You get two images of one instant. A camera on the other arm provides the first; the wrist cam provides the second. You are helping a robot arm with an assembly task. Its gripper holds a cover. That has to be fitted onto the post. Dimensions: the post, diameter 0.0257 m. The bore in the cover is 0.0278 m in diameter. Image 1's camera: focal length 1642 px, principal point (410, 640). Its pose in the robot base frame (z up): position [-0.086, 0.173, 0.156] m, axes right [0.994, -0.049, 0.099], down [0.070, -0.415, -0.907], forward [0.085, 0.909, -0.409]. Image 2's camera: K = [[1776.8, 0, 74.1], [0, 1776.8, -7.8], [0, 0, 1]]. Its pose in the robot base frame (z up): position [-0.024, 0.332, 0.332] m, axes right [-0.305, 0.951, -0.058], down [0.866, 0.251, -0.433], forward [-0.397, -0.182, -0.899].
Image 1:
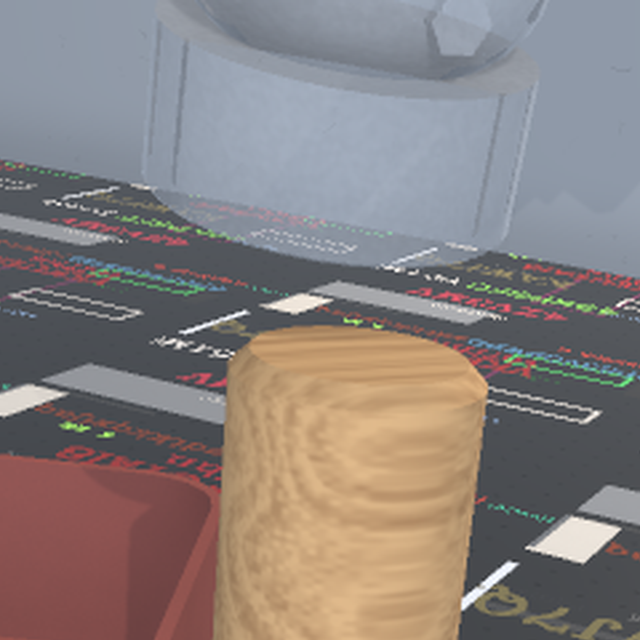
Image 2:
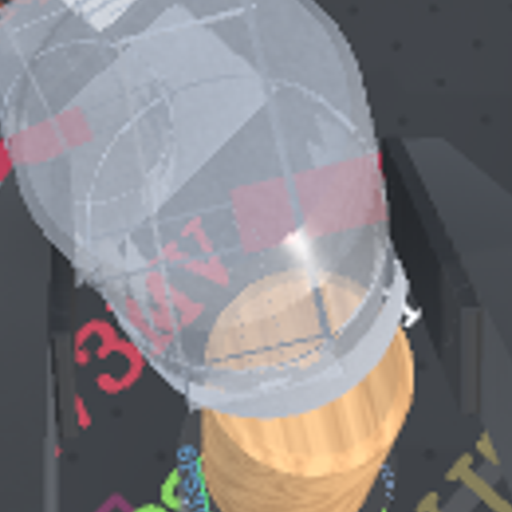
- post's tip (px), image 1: (360, 354)
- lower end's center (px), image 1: (327, 196)
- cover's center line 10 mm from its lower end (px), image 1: (343, 84)
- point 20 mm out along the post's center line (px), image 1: (379, 143)
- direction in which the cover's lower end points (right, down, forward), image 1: [-0.17, 0.82, 0.55]
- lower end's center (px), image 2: (263, 276)
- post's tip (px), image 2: (309, 366)
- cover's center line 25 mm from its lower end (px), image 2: (230, 210)
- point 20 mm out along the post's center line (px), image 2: (320, 322)
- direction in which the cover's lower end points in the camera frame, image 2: [0.23, 0.41, 0.88]
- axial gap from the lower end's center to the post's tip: 16.0 mm
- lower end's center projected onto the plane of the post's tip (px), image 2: (258, 313)
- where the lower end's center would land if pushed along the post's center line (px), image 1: (313, 370)
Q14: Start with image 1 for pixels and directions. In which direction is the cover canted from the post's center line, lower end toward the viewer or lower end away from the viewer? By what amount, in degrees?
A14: 9° away
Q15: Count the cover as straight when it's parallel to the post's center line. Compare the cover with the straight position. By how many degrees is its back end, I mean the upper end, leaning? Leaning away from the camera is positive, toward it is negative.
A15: -9°
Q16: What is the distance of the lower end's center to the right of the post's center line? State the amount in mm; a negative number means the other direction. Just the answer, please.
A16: -4.3
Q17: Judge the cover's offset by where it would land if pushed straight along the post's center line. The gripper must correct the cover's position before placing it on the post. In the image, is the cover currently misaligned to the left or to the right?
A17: To the left
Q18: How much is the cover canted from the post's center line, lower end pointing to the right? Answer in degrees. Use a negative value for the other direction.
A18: -4
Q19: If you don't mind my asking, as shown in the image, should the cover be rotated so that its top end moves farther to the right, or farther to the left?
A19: Its top end should move 4° farther to the left.
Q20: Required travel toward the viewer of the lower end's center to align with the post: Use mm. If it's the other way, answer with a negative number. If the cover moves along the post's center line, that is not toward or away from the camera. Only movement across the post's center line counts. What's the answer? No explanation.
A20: -7.8
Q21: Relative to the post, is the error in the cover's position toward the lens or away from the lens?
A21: Toward the lens
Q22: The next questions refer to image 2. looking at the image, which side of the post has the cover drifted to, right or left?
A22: left
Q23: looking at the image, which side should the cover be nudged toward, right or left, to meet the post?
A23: right
